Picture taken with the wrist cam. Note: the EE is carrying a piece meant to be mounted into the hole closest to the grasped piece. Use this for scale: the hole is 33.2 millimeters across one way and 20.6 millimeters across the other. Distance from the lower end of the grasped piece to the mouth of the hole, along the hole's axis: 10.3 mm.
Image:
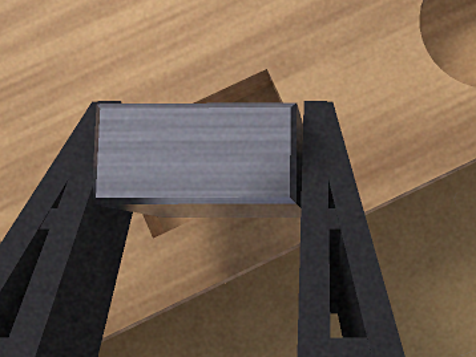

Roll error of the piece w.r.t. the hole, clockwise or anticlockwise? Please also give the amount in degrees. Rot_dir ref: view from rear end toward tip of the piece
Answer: clockwise, 26°
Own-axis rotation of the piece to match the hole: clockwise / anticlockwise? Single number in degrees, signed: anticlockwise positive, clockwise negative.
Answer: 26
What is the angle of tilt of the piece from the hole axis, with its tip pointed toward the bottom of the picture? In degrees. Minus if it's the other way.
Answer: 0
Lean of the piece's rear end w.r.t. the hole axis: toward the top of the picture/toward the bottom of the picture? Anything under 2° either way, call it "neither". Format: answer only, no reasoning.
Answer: neither
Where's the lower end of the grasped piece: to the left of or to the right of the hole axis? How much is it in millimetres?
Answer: right, 6.6 mm
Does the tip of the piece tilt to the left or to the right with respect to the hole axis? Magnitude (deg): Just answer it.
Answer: right, 1°
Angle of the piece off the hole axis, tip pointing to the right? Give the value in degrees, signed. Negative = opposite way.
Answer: 1
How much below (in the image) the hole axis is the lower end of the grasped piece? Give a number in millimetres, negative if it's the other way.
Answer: 6.8
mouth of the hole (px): (210, 152)
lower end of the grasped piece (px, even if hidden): (238, 182)
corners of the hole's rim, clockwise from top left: (110, 141), (266, 68), (312, 162), (153, 238)
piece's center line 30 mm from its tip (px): (207, 161)
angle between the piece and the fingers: 51°
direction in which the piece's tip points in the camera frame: [0.03, 0.16, 0.99]
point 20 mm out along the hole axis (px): (191, 134)
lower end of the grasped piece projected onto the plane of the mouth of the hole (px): (245, 187)
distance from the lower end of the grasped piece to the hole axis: 9.5 mm
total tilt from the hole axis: 1°
